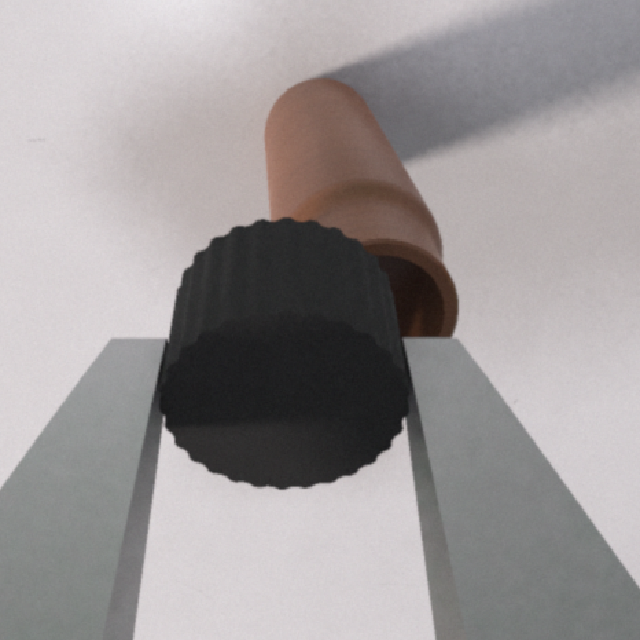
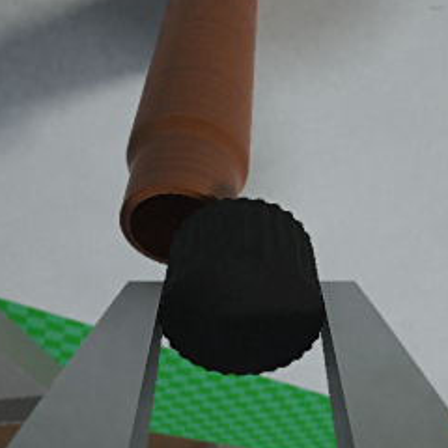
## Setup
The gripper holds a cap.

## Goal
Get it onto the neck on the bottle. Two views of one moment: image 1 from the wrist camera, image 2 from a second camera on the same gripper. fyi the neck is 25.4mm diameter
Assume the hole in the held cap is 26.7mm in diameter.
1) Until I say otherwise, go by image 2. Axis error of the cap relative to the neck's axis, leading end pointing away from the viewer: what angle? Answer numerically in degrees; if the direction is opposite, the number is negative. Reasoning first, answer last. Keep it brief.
If it were straight, the cap would be seen about 49° from end-on
It's seen about 37° from end-on
Its tail end leans 49 - 37 = 12° toward the viewer, so its leading end points away from the viewer
Final answer: +12

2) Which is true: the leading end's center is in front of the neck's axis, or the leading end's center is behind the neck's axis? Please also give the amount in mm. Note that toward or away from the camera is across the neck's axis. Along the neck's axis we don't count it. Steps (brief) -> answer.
Image 2: leading end at (241, 259), neck at (177, 230)
Image 1: leading end at (284, 312), neck at (376, 319)
Let g be the gap along the axis, d the offset away from image 2's camera, and s the offset to the right in image 2
s ≈ 14.5 mm
In image 2 it looks 3.8 mm out along the axis: 0.72 g + 0.69 d - 0.06 s = 3.8
In image 1 it looks -4.9 mm out along the axis: 0.48 g - 0.79 d - 0.38 s = -4.9
Solving: g = 4.6 mm, d = 2.0 mm
Final answer: behind, 2.0 mm

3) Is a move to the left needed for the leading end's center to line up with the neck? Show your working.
Leading end at (241, 259), neck at (177, 230)
Gap along the axis ≈ 4.6 mm
Pushed straight on, it lands at (242, 244)
Its miss has a component of 66.0 px to the right
Scale that way ≈ 4.56 px/mm
Offset = 66.0 / 4.56 = 14.5 mm
Final answer: yes
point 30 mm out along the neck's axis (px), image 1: (412, 435)
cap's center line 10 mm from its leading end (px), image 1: (284, 358)
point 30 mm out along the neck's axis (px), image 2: (158, 348)
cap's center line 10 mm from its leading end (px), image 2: (241, 289)
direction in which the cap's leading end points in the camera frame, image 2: [0.00, -0.68, 0.73]
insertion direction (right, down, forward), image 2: [0.04, -0.81, 0.59]
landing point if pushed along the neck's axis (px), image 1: (283, 298)

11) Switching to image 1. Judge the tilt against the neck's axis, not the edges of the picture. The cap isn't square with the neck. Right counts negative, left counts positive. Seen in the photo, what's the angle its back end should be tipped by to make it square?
-5°

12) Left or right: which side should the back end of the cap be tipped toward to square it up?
Right
